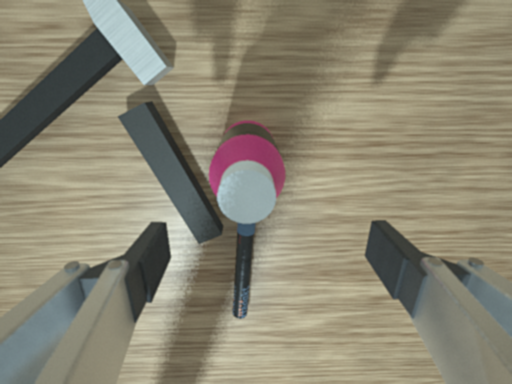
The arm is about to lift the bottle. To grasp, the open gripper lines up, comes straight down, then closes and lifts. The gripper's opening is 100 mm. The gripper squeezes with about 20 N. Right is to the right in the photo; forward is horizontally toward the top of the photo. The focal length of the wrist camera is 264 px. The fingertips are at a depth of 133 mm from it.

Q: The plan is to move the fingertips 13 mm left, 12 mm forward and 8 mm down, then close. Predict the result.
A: It's held firmly, and lifts cleanly.
